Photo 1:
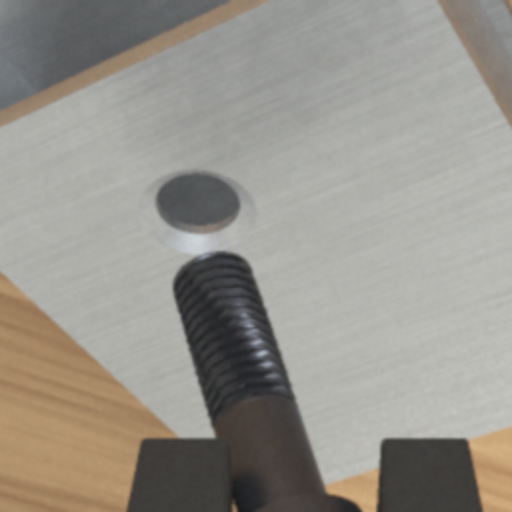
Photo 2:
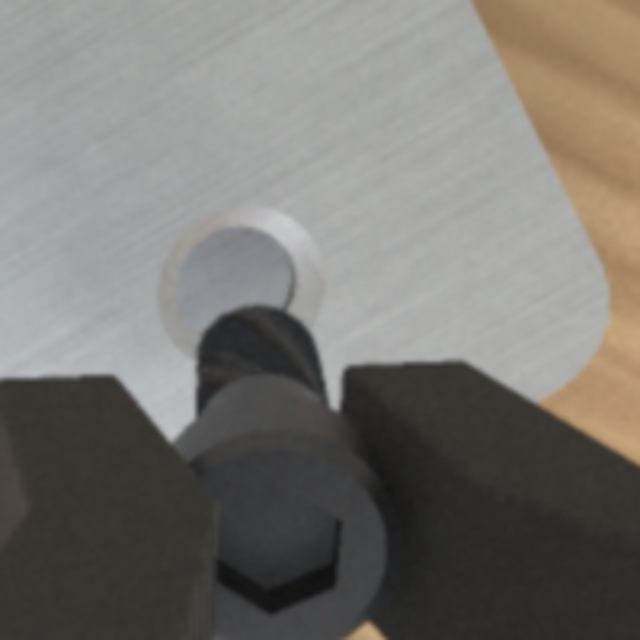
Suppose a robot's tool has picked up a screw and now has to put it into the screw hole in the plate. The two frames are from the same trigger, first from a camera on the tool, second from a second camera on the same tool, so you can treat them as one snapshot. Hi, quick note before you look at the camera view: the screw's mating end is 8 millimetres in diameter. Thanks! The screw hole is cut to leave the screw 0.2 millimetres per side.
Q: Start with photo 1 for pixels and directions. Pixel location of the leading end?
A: (212, 279)
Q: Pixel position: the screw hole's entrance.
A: (197, 213)
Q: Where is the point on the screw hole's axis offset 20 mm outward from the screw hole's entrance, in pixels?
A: (188, 372)
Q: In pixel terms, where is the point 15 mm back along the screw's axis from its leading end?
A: (250, 401)
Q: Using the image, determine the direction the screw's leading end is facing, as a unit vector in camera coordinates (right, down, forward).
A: [-0.27, -0.79, 0.55]
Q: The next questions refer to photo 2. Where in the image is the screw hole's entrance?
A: (241, 289)
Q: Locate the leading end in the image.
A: (257, 360)
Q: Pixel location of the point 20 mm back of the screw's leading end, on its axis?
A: (265, 450)
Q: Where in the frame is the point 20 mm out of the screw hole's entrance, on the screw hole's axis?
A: (334, 361)
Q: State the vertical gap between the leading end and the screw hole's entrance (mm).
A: 11
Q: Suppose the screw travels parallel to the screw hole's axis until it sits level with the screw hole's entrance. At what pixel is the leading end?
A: (212, 322)
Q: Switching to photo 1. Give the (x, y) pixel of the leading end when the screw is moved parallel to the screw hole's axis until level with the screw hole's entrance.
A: (215, 196)
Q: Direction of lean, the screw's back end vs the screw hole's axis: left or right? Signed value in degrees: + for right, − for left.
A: 15
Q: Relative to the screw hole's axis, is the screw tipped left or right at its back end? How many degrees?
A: 15 deg right
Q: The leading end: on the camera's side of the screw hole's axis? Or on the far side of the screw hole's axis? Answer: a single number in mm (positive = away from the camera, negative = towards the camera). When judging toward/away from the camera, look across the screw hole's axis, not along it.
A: -2
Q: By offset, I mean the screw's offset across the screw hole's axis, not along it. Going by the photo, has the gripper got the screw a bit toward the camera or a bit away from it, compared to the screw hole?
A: A bit toward the camera, 2 mm.
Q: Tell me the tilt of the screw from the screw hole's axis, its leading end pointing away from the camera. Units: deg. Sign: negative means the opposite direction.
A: 2
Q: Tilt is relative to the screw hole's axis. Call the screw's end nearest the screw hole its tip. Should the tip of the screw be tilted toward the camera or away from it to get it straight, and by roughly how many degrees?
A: Toward the camera, 2°
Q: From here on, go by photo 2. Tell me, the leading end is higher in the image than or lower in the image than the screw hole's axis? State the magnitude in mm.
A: 2 mm lower
